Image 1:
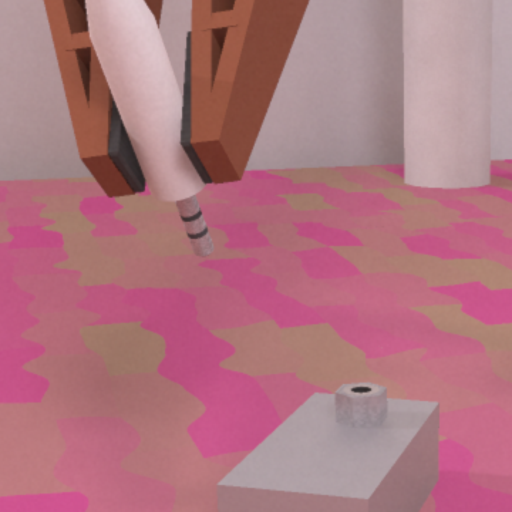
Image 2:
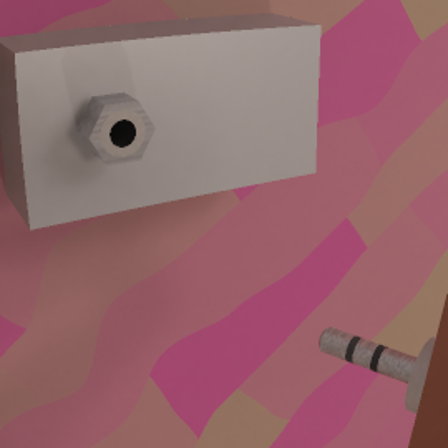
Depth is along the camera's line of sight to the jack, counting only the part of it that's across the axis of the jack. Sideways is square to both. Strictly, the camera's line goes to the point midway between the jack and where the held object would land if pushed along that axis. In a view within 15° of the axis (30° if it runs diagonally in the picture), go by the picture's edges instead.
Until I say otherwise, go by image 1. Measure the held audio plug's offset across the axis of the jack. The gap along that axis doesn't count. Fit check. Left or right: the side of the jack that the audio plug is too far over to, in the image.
Left

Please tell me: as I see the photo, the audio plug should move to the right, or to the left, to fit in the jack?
To the right

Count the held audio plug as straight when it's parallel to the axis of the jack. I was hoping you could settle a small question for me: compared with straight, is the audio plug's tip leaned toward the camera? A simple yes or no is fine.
No

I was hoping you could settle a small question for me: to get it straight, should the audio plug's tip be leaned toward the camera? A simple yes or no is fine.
Yes

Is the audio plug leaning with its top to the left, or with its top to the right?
Top to the left

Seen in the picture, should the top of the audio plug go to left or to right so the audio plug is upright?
right

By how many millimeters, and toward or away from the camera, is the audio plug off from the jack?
7 mm toward the camera.

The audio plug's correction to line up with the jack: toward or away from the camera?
Away
